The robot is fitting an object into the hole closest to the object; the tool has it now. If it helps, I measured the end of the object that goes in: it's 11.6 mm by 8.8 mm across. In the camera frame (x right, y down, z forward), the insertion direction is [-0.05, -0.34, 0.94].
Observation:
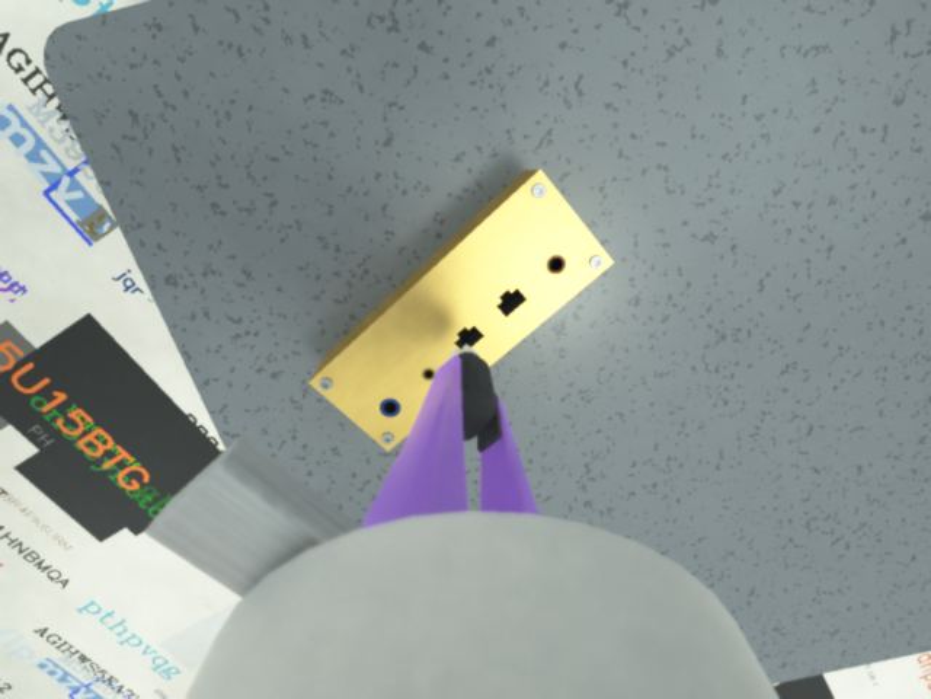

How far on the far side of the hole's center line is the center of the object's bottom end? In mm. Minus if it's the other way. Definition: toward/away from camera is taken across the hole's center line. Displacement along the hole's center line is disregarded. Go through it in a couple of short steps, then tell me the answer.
Leading end at (463, 360), hole at (469, 339)
Gap along the axis ≈ 23.3 mm
Pushed straight in, it lands at (460, 339)
Its miss has a component of 1.4 px closer to the camera
Scale that way ≈ 2.18 px/mm
Offset = 1.4 / 2.18 = 0.6 mm
Answer: -0.6
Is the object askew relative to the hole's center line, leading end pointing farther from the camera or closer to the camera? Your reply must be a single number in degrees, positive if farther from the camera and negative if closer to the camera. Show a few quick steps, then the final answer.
Leading end at (463, 360)
30 mm back along its center line: (466, 393)
If it were straight, that would be at (468, 395)
The difference has a component of 2.4 px closer to the camera
At about 2.78 px/mm, that's 2.4 / 2.78 = 0.9 mm
Its tail end leans asin(0.9 / 30) = 2° that way, so its leading end points farther from the camera
Answer: +2
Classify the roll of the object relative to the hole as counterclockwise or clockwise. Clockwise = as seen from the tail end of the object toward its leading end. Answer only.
counterclockwise
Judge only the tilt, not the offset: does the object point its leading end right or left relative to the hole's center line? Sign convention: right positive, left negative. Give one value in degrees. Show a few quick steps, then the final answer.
Leading end at (463, 360)
30 mm back along its center line: (466, 393)
If it were straight, that would be at (468, 395)
The difference has a component of 1.7 px left
At about 3.09 px/mm, that's 1.7 / 3.09 = 0.6 mm
Its tail end leans asin(0.6 / 30) = 1° that way, so its leading end points right
Answer: +1
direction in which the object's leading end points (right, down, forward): [-0.03, -0.31, 0.95]
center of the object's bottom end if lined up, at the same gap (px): (473, 360)
